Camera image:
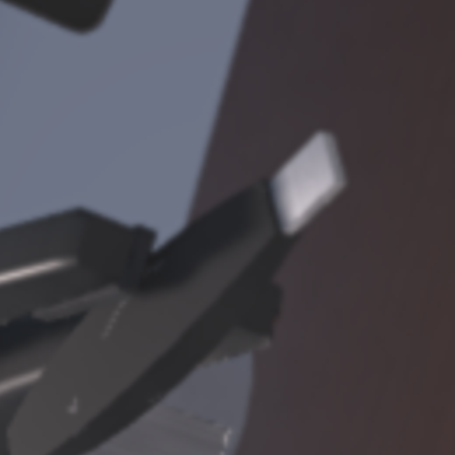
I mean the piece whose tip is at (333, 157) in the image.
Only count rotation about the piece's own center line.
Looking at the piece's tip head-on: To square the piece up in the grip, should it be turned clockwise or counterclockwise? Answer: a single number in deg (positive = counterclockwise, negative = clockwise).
-18
